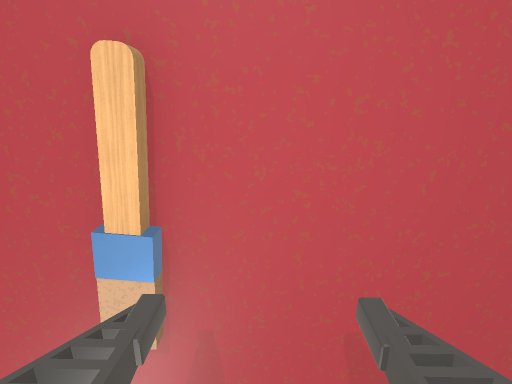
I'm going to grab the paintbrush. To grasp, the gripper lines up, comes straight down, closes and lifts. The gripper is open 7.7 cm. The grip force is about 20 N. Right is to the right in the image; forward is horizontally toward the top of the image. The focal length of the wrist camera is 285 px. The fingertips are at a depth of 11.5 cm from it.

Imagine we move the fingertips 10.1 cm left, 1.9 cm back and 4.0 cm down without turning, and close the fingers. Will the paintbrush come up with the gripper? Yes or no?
No

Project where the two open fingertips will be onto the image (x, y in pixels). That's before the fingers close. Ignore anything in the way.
(14, 284) and (149, 286)

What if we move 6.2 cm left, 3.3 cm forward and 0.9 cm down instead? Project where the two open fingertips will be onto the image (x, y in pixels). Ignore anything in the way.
(15, 219) and (202, 221)
